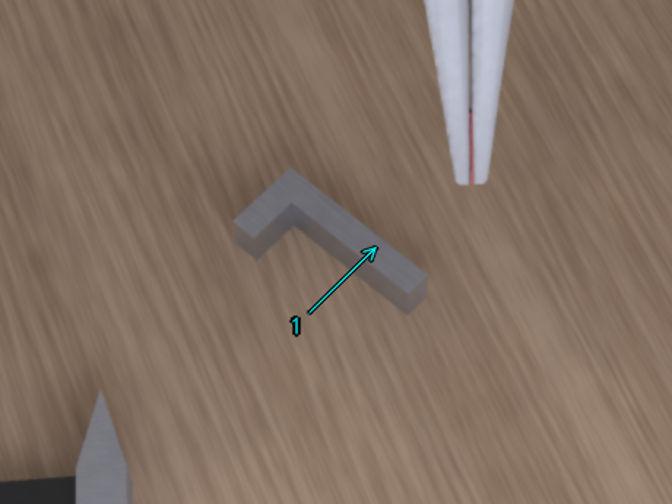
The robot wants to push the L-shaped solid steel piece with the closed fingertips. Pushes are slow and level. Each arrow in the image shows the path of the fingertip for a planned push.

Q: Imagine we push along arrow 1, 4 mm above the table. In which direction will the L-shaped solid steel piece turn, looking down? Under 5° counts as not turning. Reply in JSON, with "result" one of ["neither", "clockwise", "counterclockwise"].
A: {"result": "counterclockwise"}
